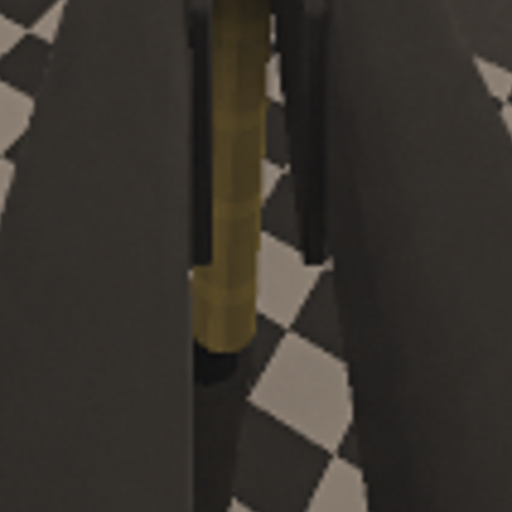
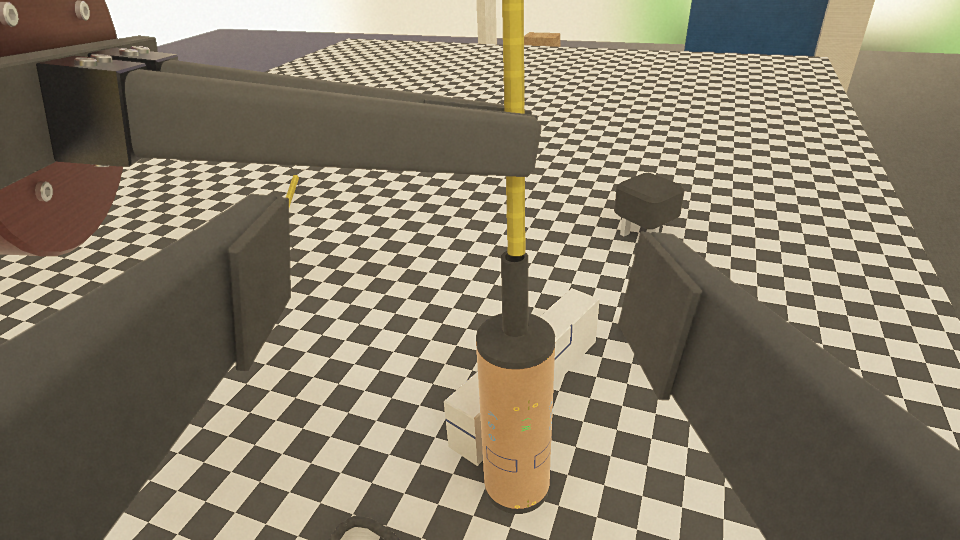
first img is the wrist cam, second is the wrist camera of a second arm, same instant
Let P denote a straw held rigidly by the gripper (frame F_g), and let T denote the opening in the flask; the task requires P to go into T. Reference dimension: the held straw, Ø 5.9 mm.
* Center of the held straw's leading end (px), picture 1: [223, 322]
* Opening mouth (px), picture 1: [202, 350]
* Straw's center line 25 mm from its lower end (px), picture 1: [234, 73]
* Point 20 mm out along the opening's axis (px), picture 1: [232, 156]
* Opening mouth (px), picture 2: [514, 256]
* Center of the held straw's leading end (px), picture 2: [516, 252]
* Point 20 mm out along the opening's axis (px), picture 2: [514, 203]
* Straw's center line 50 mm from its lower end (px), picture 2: [514, 97]
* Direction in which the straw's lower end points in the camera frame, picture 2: [0.04, 0.88, 0.47]
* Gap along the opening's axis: 3 mm
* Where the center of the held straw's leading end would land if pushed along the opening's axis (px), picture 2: [516, 259]
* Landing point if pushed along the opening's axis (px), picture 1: [218, 348]
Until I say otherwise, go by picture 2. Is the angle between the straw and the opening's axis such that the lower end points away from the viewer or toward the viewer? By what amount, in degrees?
Toward, 5.4 deg
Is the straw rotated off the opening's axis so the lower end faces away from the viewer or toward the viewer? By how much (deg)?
Toward, 5.4 deg
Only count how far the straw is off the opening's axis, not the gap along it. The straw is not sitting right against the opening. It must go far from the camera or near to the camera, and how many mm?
Far from the camera, by 1 mm.
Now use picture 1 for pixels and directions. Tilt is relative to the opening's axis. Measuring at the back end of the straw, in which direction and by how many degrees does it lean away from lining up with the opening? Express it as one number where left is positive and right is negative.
+5.4°
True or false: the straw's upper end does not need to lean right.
false
